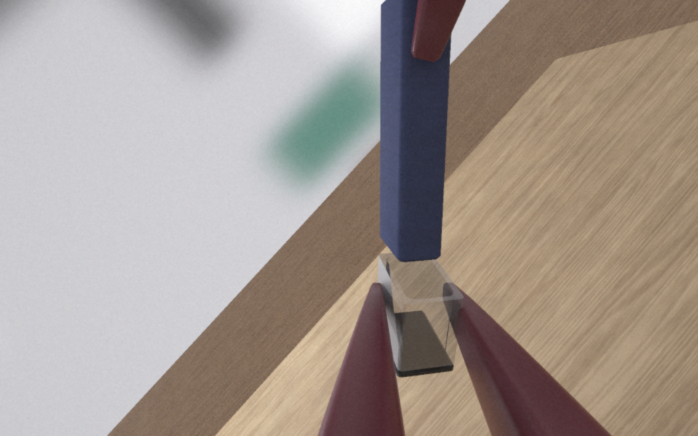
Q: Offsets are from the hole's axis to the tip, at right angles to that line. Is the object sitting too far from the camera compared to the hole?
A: Yes

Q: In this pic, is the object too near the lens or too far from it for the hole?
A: Too far

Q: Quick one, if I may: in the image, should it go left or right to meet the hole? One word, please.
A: right

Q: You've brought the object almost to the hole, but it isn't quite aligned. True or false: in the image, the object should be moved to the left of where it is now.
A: False

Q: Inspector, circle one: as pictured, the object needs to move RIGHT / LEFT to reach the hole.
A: Right

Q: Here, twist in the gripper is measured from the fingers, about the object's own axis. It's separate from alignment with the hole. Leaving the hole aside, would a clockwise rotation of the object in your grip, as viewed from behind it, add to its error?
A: No

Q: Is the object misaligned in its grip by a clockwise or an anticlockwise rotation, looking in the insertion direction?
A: Anticlockwise

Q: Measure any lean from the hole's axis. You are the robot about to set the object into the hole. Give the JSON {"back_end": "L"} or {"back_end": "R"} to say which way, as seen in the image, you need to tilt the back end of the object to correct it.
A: {"back_end": "R"}

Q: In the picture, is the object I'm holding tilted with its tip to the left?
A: No

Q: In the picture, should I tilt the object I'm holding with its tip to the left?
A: Yes

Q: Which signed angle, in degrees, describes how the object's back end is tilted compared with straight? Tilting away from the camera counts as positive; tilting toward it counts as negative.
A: +7°

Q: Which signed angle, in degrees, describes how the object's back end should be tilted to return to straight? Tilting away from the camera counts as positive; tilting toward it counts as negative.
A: -7°

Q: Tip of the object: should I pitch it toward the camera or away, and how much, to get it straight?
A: Away, 7°
